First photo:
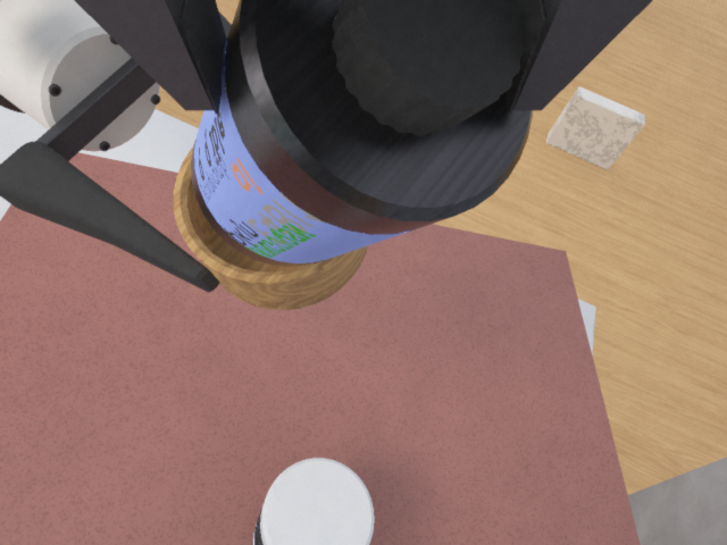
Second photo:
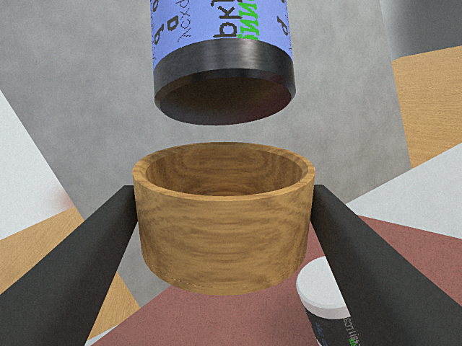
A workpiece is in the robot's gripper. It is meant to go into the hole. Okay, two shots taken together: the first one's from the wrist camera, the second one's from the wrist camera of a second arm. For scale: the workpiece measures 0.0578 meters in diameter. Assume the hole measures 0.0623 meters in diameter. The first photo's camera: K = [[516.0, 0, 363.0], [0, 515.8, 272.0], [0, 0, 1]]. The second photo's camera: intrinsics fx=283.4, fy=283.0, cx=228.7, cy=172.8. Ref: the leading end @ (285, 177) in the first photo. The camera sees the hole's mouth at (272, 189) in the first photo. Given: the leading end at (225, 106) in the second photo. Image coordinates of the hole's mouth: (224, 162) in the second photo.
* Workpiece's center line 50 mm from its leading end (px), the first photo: (342, 120)
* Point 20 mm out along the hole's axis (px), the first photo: (262, 159)
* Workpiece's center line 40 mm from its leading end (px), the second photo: (219, 18)
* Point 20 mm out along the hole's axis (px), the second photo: (224, 112)
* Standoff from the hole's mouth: 21.0 mm
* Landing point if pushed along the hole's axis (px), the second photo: (225, 154)
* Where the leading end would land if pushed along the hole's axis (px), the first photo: (294, 207)

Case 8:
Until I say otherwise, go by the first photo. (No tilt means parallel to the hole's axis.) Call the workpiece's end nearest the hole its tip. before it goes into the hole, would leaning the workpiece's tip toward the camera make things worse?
no

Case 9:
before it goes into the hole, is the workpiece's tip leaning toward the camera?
no

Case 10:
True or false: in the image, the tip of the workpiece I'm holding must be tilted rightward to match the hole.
True

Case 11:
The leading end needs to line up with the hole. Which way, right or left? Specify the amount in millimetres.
Left, 5.5 mm

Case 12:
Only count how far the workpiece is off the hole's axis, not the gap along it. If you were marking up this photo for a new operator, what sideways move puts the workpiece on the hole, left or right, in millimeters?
Left, 5.5 mm

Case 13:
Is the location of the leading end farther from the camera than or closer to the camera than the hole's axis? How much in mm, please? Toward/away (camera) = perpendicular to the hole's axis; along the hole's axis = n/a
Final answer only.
Closer, 9.4 mm

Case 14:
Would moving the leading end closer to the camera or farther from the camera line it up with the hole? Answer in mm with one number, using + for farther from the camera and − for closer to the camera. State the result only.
9.4

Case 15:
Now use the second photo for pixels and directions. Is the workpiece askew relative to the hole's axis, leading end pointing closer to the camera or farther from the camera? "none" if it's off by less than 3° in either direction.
Closer

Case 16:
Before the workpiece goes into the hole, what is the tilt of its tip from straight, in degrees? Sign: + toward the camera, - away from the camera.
+27°

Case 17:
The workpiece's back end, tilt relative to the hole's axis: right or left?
Left

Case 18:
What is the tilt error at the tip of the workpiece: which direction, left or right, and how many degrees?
Right, 4°
